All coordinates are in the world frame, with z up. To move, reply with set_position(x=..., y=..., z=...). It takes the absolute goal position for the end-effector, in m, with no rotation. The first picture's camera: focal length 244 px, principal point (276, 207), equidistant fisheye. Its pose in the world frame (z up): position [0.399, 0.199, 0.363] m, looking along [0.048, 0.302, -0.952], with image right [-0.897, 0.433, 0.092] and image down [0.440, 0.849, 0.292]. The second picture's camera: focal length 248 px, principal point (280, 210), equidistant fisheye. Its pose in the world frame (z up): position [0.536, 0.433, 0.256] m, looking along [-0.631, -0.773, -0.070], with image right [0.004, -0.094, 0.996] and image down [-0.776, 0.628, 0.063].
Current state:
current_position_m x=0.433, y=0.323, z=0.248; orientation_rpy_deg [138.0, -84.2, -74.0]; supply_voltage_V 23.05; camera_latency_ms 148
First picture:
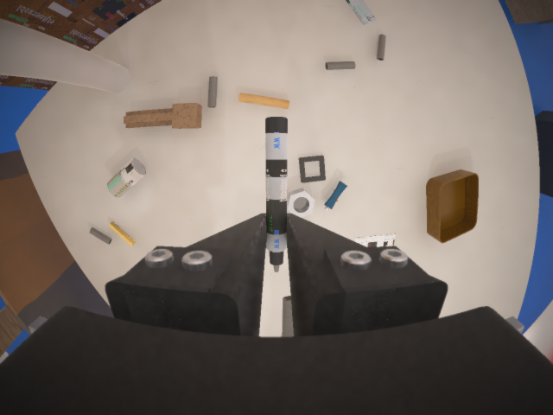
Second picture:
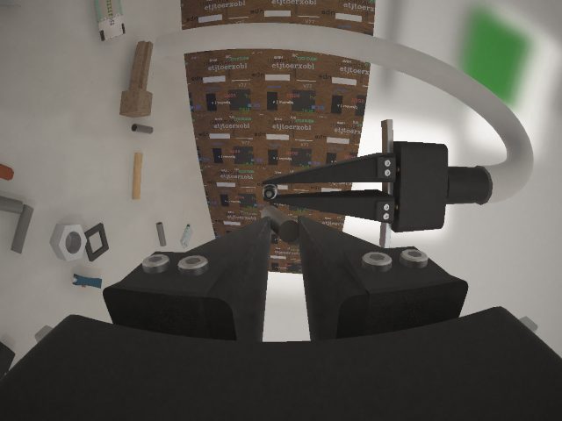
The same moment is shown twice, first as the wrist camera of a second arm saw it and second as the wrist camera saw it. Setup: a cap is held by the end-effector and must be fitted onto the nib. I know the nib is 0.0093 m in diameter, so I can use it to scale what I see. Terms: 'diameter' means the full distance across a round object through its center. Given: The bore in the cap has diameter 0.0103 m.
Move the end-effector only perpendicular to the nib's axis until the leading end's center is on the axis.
set_position(x=0.442, y=0.319, z=0.246)
